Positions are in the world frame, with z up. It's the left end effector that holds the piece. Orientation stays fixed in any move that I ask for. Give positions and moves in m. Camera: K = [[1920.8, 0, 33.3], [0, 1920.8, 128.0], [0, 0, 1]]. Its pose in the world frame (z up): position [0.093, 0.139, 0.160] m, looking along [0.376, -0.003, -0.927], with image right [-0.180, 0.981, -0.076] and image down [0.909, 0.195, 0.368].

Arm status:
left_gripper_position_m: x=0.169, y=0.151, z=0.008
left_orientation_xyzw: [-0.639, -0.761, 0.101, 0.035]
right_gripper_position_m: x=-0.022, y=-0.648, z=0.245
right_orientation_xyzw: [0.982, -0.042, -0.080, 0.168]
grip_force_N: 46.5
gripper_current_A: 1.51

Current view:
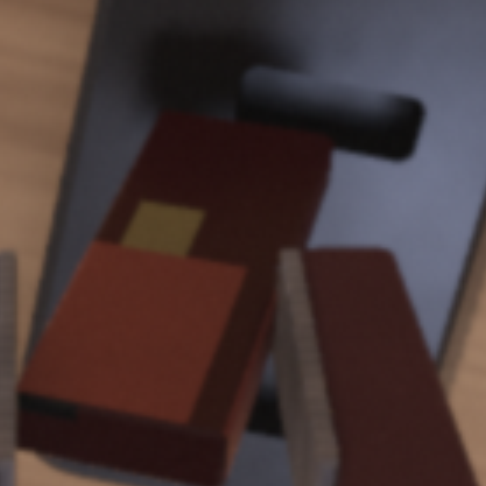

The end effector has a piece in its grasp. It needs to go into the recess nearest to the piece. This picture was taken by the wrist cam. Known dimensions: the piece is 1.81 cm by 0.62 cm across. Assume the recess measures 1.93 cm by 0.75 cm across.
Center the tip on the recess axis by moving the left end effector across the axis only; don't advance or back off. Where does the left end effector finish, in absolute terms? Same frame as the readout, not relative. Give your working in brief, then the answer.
Now at x=0.169, y=0.151, z=0.008
Move by x=-0.002, y=0.009, z=0.000
x: 0.169 - 0.002 = 0.167
y: 0.151 + 0.009 = 0.160
z: 0.008 + 0.000 = 0.008
Final answer: x=0.167, y=0.160, z=0.008
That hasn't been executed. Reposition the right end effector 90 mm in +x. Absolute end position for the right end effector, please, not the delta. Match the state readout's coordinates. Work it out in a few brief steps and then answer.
Now at x=-0.022, y=-0.648, z=0.245
Move by x=0.090, y=0.000, z=0.000
x: -0.022 + 0.090 = 0.068
y: -0.648 + 0.000 = -0.648
z: 0.245 + 0.000 = 0.245
Final answer: x=0.068, y=-0.648, z=0.245
